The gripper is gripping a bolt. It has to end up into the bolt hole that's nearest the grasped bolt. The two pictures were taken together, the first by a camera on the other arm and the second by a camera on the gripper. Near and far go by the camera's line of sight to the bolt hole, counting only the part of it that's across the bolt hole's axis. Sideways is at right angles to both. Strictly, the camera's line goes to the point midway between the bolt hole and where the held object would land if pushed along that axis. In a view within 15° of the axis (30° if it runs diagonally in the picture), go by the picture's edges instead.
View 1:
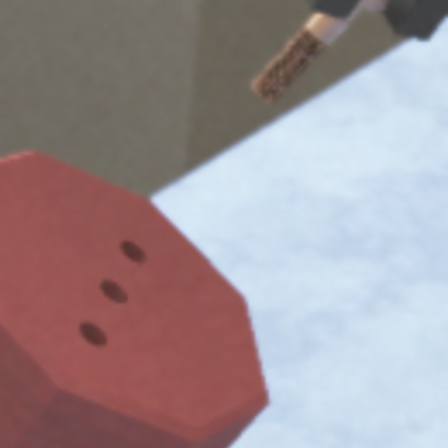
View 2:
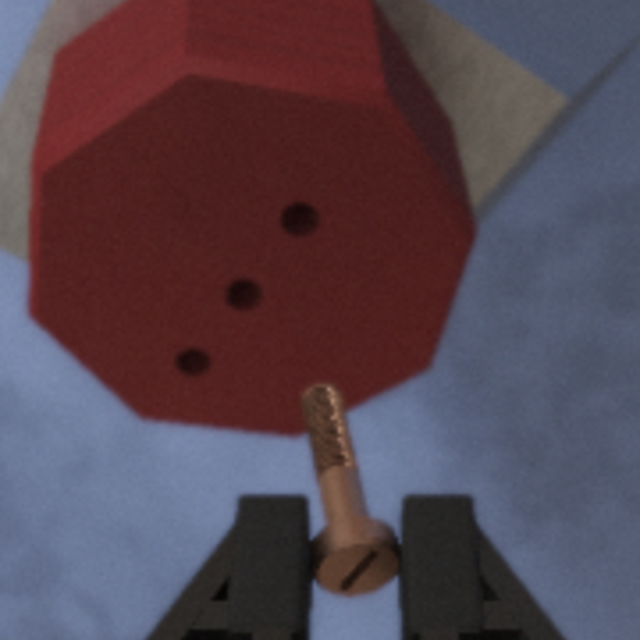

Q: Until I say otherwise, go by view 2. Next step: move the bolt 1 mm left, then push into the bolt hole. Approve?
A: No. Swing the bolt's rear end 6 deg left, pivoting on its tip. Then make that move, and push it straight in.
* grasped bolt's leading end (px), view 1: (263, 92)
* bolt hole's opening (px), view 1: (133, 251)
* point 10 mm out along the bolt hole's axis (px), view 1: (172, 201)
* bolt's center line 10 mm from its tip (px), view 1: (313, 38)
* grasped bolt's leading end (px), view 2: (321, 399)
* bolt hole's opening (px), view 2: (299, 220)
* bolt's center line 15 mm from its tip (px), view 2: (346, 515)
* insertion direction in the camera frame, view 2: [-0.07, -0.74, 0.67]
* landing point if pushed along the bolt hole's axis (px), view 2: (308, 216)
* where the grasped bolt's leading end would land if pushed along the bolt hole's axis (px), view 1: (137, 251)
